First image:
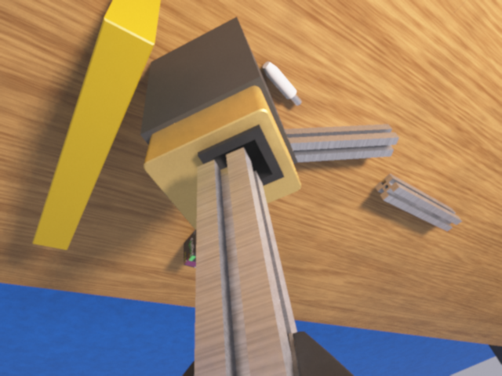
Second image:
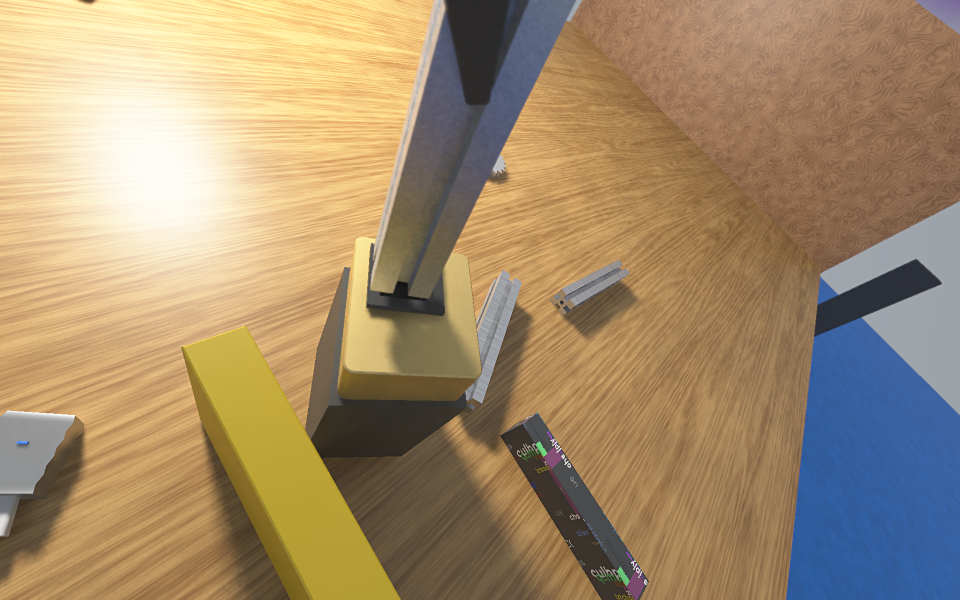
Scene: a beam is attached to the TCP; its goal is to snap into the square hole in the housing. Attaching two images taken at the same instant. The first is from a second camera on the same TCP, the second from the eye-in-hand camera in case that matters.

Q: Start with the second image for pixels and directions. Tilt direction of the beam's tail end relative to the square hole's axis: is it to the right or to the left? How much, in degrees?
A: 0 degrees
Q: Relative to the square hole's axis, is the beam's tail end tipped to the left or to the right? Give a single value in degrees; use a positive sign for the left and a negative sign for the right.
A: 0
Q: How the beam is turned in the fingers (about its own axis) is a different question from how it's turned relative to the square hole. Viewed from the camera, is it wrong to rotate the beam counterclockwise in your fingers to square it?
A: Yes
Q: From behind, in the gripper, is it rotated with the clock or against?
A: against
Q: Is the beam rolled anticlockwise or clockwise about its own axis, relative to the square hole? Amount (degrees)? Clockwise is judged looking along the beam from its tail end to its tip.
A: clockwise, 1 degree
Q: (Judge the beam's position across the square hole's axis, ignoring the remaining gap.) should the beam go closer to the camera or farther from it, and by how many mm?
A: farther from the camera, 5 mm
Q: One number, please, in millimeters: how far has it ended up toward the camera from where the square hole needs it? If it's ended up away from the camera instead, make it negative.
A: +5 mm
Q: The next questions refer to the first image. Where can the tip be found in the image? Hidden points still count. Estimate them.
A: [230, 175]
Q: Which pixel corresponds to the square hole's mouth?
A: [242, 166]
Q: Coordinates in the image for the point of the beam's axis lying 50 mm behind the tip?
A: [243, 277]
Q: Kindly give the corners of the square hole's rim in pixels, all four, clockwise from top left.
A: [211, 159], [254, 139], [272, 174], [232, 191]
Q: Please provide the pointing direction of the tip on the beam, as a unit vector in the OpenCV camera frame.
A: [-0.12, -0.63, 0.77]
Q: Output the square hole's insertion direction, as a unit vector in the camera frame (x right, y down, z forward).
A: [-0.12, -0.62, 0.77]
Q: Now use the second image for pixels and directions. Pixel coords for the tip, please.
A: [401, 271]
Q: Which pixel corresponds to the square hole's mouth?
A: [407, 277]
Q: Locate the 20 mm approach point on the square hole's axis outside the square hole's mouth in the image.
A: [420, 242]
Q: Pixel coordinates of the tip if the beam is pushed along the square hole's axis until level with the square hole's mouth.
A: [396, 284]
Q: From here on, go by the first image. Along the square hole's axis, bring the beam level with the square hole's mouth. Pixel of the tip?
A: [229, 164]
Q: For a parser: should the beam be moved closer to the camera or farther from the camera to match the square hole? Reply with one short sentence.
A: It should be moved farther from the camera.
